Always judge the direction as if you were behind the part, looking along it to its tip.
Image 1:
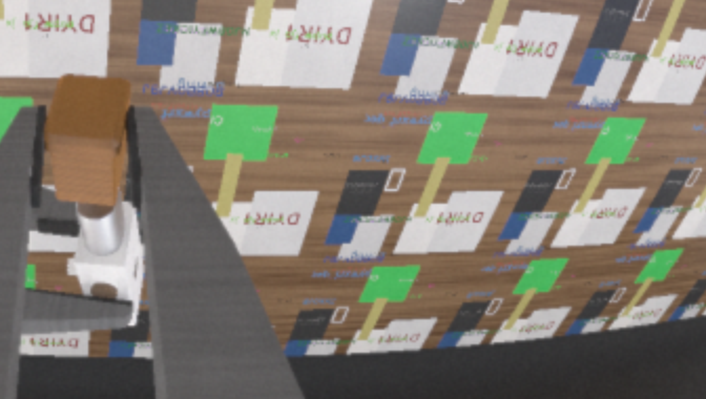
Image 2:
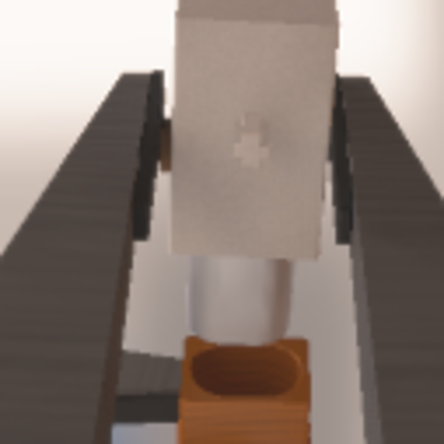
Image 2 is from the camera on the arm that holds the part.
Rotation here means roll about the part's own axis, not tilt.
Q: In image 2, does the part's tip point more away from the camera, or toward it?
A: away
